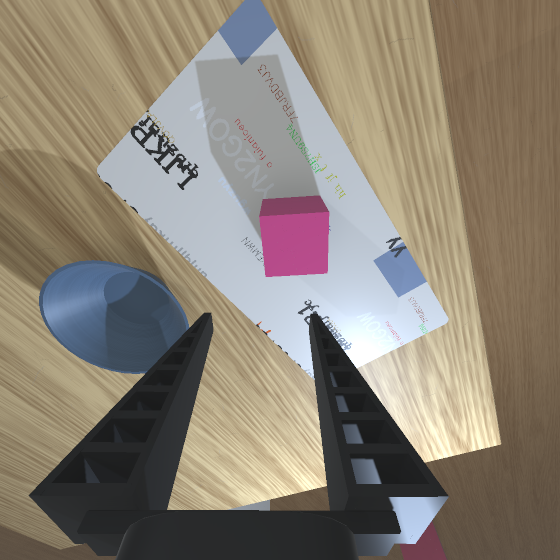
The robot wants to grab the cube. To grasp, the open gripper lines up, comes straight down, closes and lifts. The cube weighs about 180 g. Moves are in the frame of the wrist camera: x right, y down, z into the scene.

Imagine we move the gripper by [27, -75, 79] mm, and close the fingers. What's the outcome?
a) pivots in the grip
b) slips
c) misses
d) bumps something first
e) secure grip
e

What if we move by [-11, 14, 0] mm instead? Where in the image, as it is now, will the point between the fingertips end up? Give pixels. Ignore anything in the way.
[244, 342]

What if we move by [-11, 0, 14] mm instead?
[248, 319]

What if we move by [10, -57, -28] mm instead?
[275, 233]

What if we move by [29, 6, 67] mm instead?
[297, 317]

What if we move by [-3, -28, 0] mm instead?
[256, 281]

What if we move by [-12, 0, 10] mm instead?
[246, 319]

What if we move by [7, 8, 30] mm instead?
[272, 326]

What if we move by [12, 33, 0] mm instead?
[278, 369]
